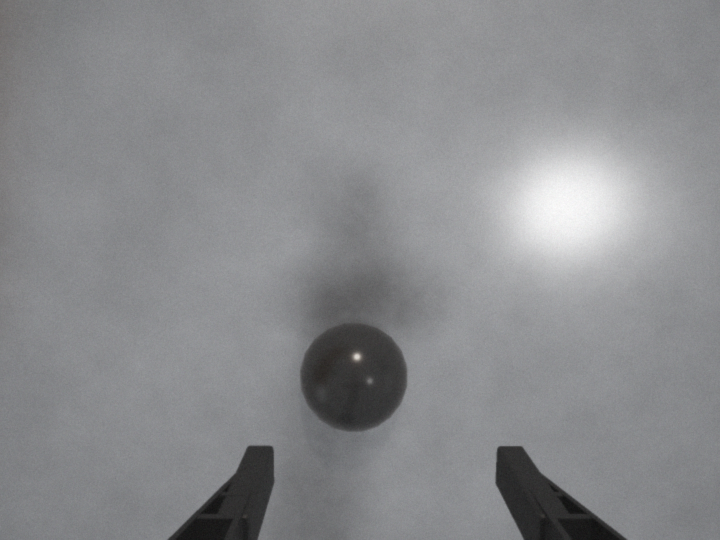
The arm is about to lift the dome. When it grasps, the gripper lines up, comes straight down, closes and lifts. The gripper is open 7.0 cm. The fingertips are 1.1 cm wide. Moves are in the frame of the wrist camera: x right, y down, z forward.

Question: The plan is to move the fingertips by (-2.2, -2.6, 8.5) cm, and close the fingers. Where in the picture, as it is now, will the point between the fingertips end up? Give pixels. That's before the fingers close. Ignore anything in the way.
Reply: (332, 341)

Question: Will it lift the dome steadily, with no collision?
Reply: No.

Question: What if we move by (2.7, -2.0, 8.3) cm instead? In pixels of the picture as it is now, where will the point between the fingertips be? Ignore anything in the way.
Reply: (430, 353)

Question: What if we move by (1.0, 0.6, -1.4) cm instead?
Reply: (421, 507)
